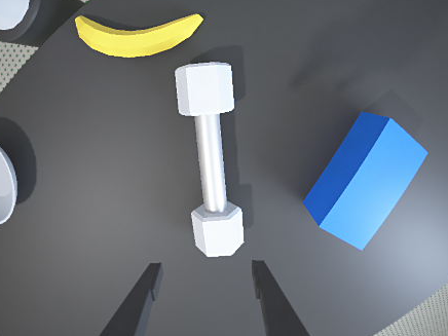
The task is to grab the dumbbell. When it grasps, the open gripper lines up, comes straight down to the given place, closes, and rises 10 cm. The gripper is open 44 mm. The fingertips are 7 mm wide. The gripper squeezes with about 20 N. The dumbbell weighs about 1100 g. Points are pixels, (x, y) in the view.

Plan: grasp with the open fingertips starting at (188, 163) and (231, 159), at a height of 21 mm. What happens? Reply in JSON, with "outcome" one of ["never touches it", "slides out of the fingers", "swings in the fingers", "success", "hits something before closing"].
{"outcome": "success"}
